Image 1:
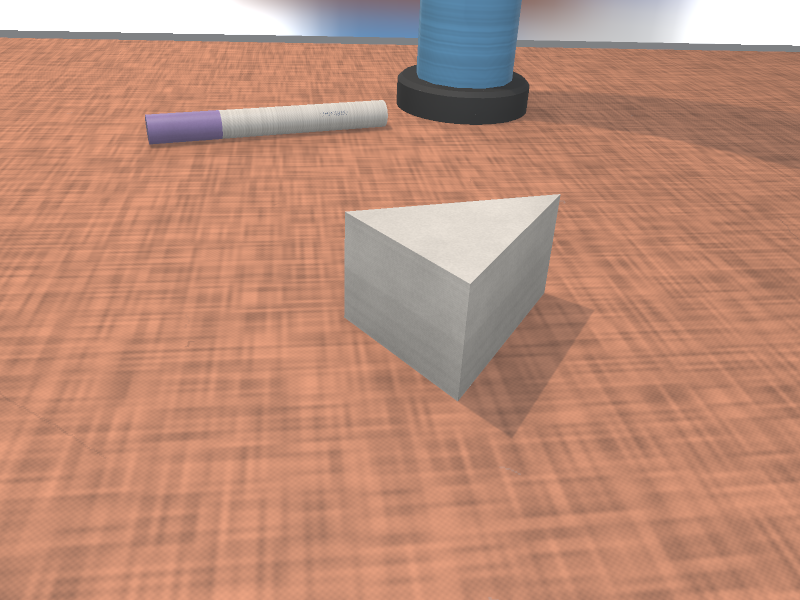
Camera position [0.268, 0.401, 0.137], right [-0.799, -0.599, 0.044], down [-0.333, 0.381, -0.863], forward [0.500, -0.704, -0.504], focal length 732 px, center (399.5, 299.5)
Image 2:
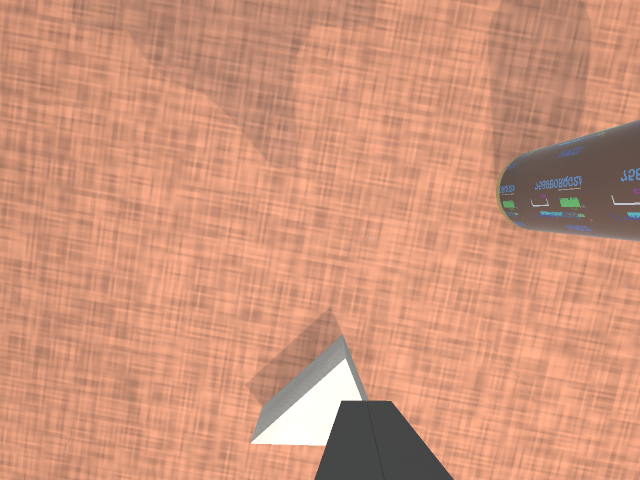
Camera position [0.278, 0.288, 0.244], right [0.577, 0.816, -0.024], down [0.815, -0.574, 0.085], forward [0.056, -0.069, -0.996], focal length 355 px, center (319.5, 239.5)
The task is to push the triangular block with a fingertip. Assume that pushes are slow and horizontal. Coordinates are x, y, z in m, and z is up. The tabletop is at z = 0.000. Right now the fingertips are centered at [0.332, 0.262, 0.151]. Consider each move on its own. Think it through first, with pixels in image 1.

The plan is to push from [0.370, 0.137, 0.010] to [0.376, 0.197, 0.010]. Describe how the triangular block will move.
Center of mass: [455, 281]
Path: [574, 240] to [484, 289]
The line of the push goes through the center of mass.
The fingertip meets that side 60° from head-on, so it slides along it, and the force ends up left of the center of mass.
That turns it clockwise.
Answer: It slides, and turns clockwise by about 25° (seen from above).

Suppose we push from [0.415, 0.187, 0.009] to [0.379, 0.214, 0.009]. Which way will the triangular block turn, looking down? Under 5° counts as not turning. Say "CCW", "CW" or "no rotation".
Center of mass: [455, 281]
Path: [412, 251] to [453, 309]
Looking along the push, its line passes 0.001 m left of the center of mass.
That leaves almost no lever to turn it.
Answer: no rotation

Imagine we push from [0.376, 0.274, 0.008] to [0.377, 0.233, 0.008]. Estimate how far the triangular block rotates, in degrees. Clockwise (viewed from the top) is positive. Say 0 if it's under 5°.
Center of mass: [455, 281]
Path: [343, 396] to [424, 334]
The line of the push goes through the center of mass.
That leaves almost no lever to turn it.
Answer: 0
